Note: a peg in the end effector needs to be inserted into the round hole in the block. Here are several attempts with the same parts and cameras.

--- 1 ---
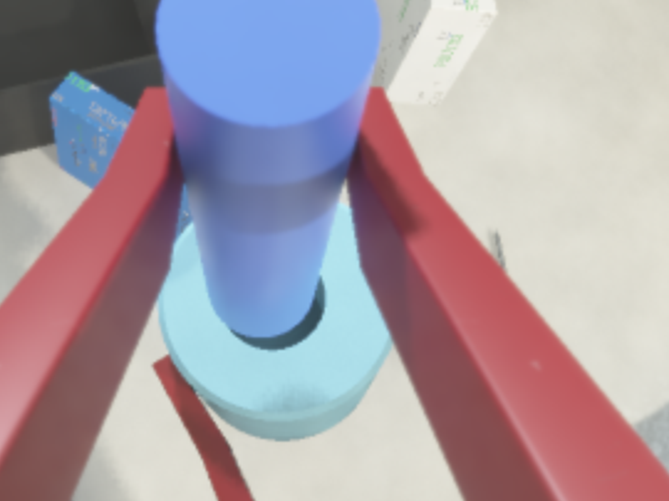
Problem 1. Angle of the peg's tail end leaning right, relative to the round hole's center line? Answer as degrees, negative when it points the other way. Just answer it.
2.6
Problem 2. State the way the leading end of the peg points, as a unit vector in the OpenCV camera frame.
[-0.02, 0.47, 0.88]

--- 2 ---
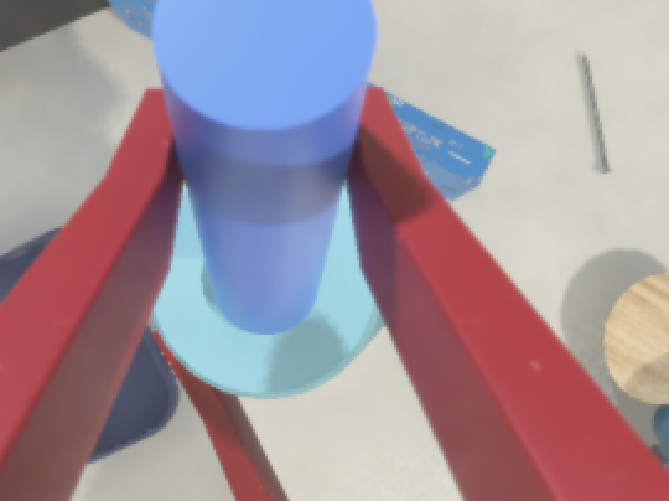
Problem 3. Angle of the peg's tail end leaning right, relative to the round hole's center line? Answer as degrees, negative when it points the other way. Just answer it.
12.8
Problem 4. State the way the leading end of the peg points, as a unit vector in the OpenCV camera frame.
[-0.01, 0.46, 0.89]

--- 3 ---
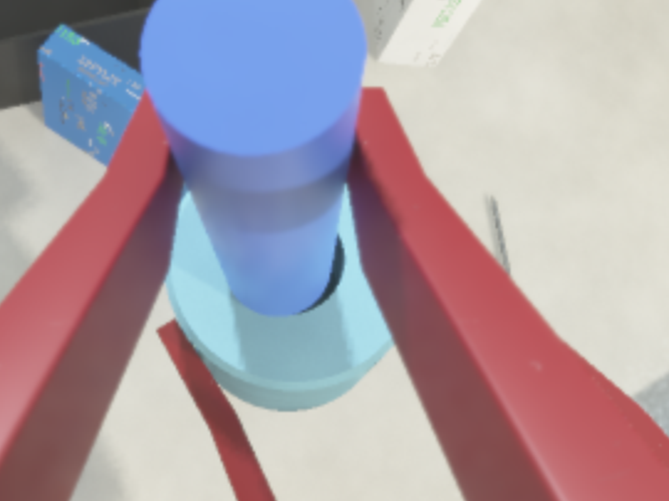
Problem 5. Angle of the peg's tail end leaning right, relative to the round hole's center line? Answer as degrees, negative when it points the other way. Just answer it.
-2.0
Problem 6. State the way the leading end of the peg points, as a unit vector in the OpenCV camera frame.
[0.03, 0.41, 0.91]

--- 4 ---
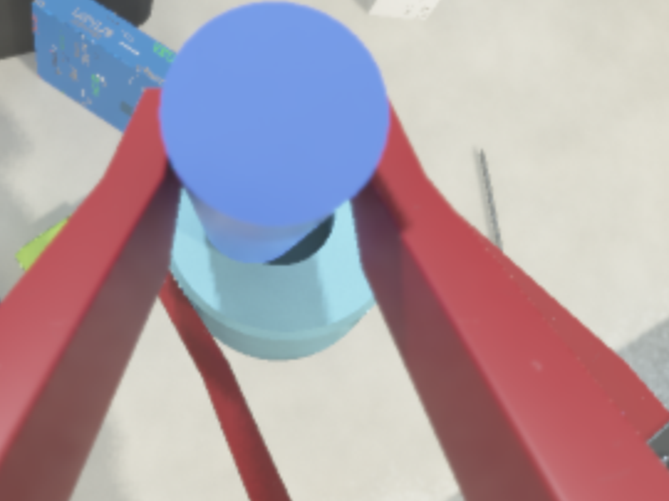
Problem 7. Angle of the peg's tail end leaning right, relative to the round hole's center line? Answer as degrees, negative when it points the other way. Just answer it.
1.3
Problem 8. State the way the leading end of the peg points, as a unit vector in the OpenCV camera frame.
[-0.04, 0.25, 0.97]

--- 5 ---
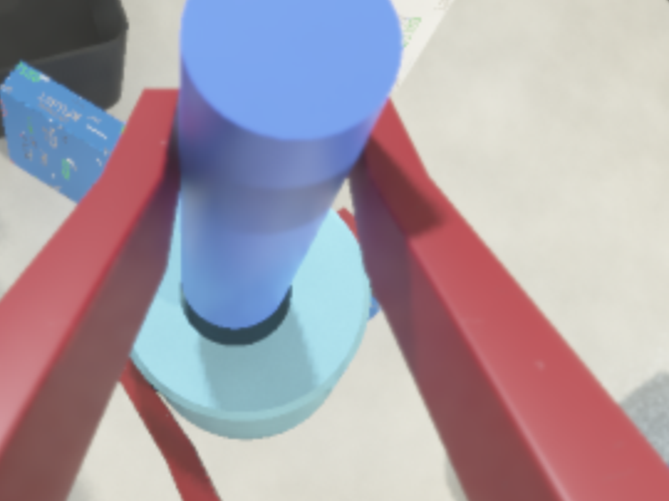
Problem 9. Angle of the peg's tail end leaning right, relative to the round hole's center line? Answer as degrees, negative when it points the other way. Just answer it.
4.5
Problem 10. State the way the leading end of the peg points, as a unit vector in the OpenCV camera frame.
[-0.10, 0.44, 0.89]

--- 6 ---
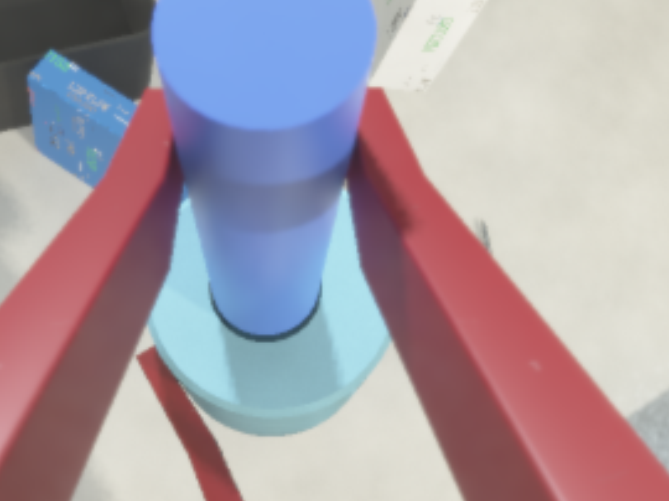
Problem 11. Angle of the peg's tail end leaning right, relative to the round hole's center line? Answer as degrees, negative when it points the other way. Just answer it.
0.0
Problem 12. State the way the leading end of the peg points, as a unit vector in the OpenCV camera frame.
[-0.01, 0.46, 0.89]

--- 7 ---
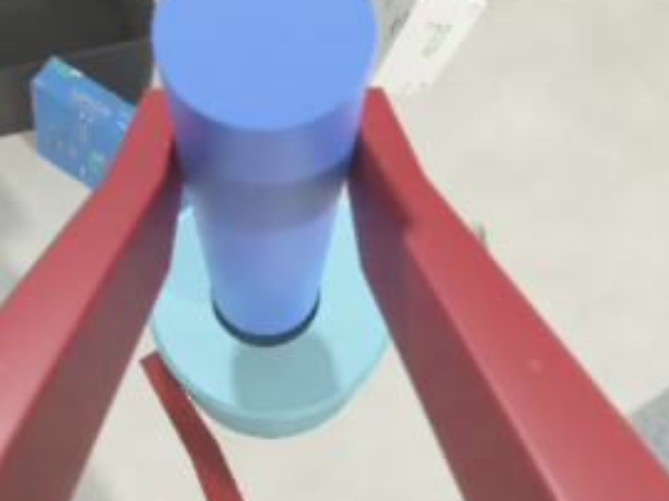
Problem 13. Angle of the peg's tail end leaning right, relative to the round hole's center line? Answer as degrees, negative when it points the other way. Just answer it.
0.0
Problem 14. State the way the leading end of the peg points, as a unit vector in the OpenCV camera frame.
[-0.01, 0.46, 0.89]

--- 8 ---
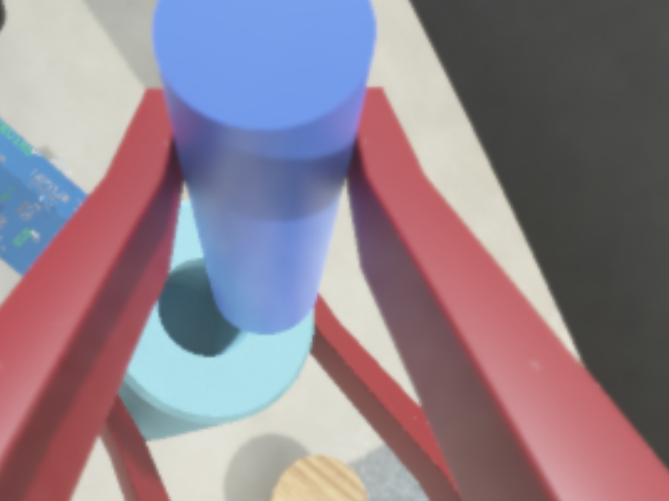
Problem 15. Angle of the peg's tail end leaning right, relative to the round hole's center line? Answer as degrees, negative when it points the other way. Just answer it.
-22.9
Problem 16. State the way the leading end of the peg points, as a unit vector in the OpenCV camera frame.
[-0.01, 0.46, 0.89]
